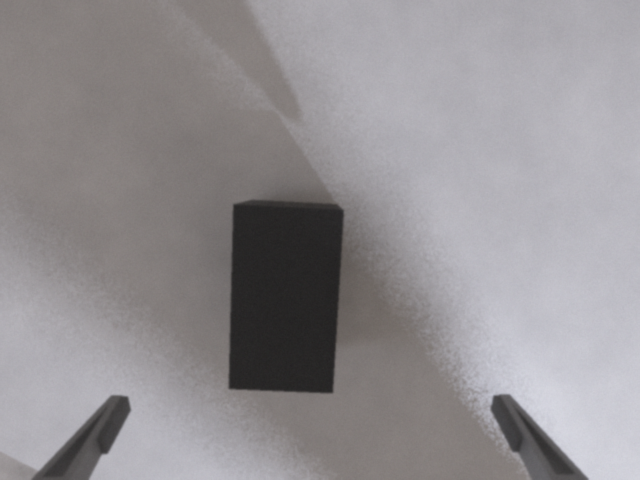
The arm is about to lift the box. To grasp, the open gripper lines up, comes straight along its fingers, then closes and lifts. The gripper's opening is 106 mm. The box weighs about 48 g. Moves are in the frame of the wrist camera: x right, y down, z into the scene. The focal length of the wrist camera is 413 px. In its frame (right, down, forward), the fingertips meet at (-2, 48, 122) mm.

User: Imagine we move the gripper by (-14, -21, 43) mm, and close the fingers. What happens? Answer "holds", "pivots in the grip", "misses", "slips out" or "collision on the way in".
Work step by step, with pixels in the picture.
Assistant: Open fingertips: (145, 306) and (411, 306)
Their height above the table: 62 mm
Way in: clear.
Between the pads: nothing. They close 9 mm short of it.
Answer: misses
